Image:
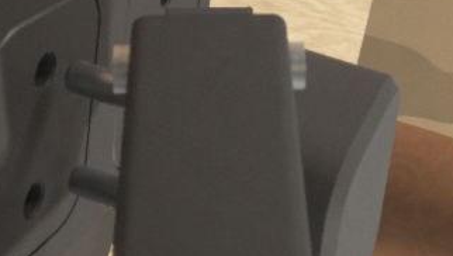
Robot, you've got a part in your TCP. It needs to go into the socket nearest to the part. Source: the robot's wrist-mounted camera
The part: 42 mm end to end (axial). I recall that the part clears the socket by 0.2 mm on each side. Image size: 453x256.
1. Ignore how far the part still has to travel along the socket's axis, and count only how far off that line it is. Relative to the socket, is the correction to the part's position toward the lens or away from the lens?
Toward the lens
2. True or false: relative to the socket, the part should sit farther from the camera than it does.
False
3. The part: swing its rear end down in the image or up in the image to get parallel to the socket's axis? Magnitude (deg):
3 degrees up
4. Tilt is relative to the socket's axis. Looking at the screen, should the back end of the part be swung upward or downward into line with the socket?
upward
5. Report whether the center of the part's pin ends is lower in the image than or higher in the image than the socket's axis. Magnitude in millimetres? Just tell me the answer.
2 mm higher
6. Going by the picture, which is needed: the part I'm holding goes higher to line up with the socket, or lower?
lower
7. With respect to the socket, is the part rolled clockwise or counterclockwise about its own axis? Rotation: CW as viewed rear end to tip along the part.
Counterclockwise
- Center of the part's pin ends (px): (72, 127)
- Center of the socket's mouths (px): (39, 136)
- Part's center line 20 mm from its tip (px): (203, 173)
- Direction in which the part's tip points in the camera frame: [-0.93, -0.26, 0.25]
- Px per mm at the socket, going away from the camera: 3.2
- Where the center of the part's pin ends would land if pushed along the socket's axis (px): (59, 123)
